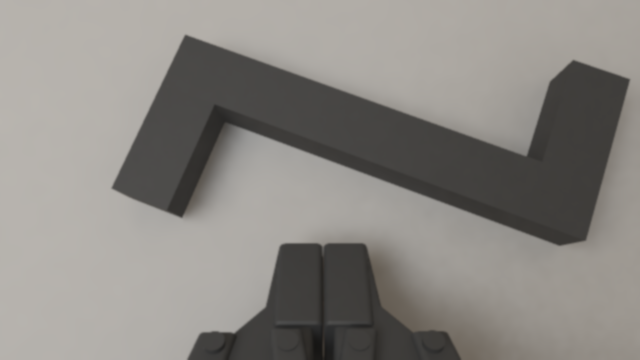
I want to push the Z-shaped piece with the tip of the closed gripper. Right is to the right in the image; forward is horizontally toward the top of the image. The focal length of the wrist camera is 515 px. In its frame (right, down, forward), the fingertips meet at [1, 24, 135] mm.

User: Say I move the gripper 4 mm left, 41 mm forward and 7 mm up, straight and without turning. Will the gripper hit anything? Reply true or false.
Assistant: true

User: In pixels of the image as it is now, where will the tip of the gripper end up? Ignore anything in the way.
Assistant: [308, 113]
